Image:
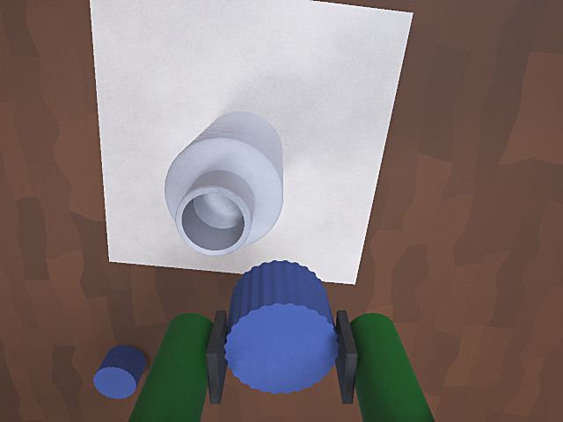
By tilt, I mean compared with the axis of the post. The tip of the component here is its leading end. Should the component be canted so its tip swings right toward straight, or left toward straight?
Right

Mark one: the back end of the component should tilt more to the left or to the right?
left

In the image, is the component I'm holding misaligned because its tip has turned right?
No

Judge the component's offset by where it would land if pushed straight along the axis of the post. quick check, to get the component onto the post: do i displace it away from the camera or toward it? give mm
toward the camera, 14.0 mm

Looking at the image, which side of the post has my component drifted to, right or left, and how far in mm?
Right, 23.8 mm
